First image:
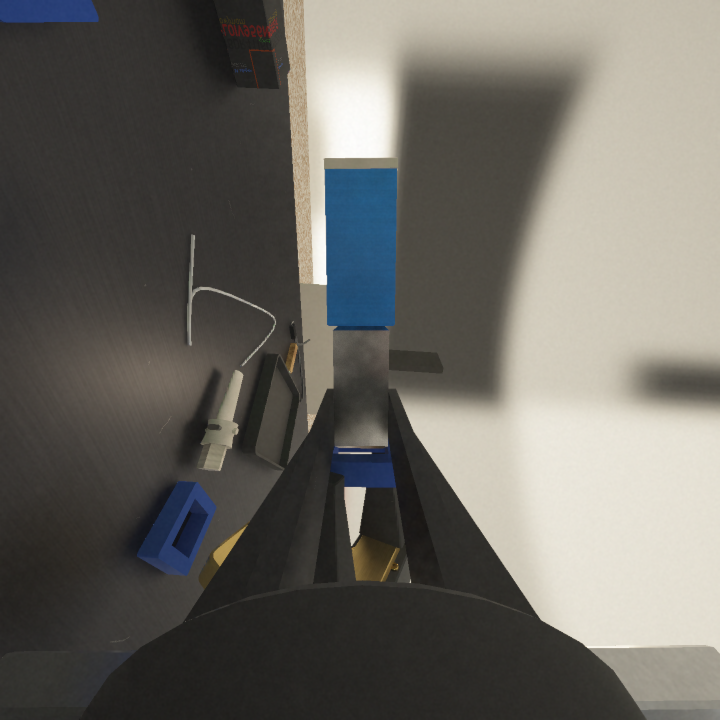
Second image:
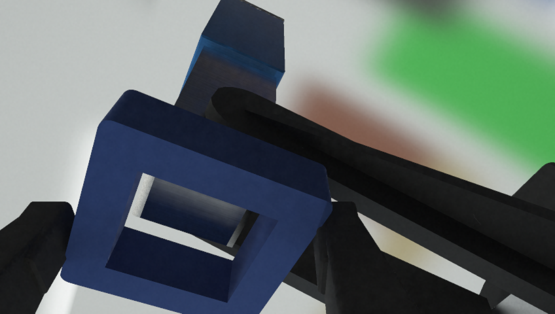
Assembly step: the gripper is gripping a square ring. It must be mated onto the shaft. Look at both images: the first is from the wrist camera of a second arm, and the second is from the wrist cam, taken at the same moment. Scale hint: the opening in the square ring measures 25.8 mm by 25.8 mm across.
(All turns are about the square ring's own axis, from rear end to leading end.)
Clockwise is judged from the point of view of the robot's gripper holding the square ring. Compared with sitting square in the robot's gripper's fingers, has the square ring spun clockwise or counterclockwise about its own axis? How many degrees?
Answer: Clockwise, 25°
